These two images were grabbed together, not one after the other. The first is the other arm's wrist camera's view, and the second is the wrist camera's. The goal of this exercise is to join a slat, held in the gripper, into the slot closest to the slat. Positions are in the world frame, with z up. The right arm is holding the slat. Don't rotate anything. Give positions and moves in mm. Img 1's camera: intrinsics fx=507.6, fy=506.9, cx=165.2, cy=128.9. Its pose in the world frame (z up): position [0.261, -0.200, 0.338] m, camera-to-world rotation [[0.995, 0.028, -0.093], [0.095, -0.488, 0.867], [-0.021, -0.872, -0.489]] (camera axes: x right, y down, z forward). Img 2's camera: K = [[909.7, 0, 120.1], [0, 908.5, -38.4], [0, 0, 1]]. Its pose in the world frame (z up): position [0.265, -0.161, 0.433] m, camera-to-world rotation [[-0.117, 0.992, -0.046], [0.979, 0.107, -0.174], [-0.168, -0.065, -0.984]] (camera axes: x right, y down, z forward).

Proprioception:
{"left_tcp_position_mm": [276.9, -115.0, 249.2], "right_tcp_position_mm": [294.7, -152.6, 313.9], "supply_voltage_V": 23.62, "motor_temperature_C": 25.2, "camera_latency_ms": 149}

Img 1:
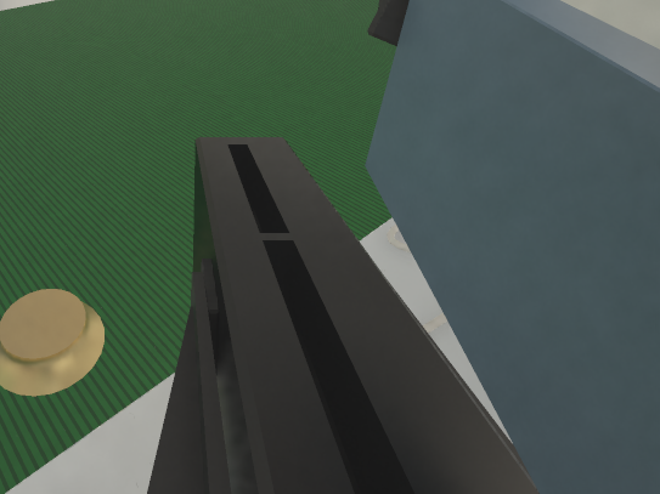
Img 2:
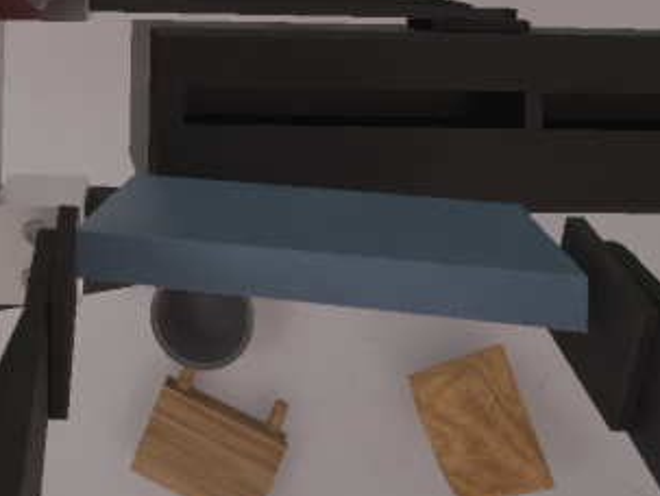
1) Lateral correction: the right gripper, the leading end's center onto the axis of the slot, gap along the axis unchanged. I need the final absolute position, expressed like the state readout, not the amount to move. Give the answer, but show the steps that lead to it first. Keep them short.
Now at [294.7, -152.6, 313.9]
Move by [-15.0, 8.3, -1.8]
x: 294.7 - 15.0 = 279.7
y: -152.6 + 8.3 = -144.3
z: 313.9 - 1.8 = 312.1
Final answer: [279.7, -144.3, 312.1]

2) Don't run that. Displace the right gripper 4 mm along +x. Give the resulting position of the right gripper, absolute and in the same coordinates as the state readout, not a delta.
[298.7, -152.6, 313.9]
